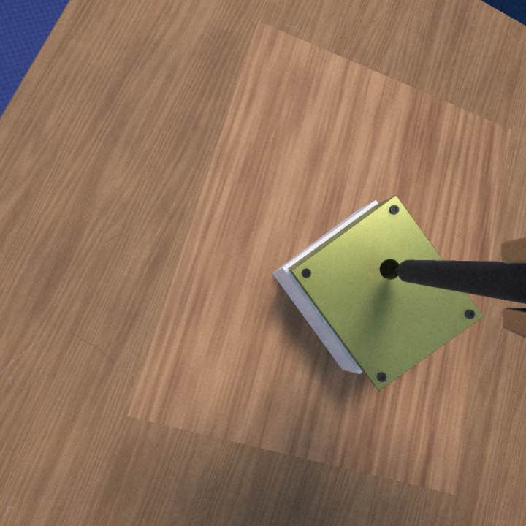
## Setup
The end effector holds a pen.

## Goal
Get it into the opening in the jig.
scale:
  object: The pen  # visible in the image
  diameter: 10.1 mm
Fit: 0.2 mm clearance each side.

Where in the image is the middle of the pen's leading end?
(395, 269)
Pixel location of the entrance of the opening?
(390, 269)
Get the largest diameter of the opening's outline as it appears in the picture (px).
21
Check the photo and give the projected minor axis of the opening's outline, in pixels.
21
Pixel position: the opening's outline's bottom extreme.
(388, 279)
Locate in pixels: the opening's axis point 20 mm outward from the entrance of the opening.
(403, 270)
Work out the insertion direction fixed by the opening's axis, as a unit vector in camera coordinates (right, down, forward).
[0.02, -0.01, 1.00]
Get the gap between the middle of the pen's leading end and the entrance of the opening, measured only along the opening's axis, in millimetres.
7.5
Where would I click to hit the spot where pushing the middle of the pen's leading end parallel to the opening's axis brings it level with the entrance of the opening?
(391, 269)
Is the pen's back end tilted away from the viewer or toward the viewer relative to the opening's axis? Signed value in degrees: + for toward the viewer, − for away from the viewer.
0
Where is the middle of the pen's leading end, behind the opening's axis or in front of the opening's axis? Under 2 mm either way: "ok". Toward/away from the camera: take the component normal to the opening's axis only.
ok
